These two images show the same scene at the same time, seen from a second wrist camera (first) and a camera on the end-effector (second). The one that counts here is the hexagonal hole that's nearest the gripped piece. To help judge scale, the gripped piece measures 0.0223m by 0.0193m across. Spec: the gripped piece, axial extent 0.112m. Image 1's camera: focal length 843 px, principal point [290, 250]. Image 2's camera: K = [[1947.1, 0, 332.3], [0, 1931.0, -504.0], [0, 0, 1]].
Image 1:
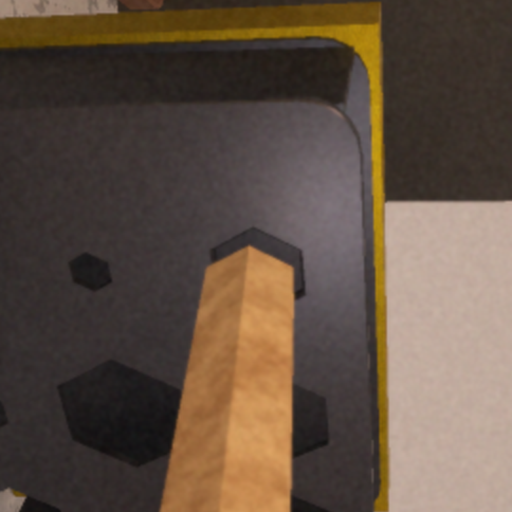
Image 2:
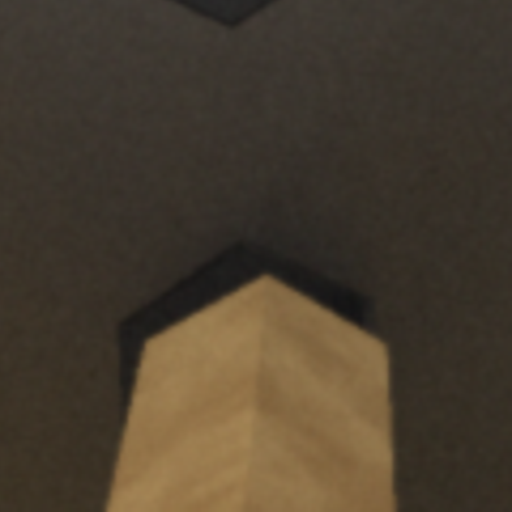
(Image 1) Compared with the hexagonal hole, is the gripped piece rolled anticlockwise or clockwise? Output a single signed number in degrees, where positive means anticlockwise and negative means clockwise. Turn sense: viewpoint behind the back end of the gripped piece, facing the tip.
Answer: -4
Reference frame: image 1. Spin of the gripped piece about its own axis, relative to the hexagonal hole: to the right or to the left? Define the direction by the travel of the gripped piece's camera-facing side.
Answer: Right
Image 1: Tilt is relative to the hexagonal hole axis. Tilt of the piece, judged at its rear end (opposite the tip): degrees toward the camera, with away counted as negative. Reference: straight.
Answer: 3°
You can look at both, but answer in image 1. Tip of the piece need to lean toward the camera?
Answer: Yes
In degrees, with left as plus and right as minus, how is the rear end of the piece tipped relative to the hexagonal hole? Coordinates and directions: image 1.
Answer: -6°
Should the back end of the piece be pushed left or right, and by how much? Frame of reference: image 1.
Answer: Left, 6°
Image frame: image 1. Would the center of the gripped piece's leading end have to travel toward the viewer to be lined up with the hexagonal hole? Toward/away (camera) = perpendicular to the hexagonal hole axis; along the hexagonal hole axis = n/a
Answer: Yes
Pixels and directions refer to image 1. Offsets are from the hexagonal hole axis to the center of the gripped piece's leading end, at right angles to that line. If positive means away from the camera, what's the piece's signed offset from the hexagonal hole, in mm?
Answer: +0.7 mm
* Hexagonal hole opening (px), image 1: [258, 272]
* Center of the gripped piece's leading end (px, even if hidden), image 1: [250, 285]
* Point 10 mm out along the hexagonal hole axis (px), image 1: [251, 297]
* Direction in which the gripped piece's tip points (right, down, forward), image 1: [0.01, -0.50, 0.86]
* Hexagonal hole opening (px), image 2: [251, 386]
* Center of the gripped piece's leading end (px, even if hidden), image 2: [266, 405]
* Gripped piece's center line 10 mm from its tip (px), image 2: [260, 468]
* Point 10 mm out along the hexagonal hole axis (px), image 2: [258, 441]
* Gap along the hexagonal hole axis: 4.7 mm
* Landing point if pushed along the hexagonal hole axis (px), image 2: [262, 380]
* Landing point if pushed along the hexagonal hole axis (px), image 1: [254, 274]
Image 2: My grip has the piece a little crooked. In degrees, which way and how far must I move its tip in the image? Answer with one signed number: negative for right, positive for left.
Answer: 6°
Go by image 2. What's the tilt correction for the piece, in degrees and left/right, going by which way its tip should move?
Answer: 6° left
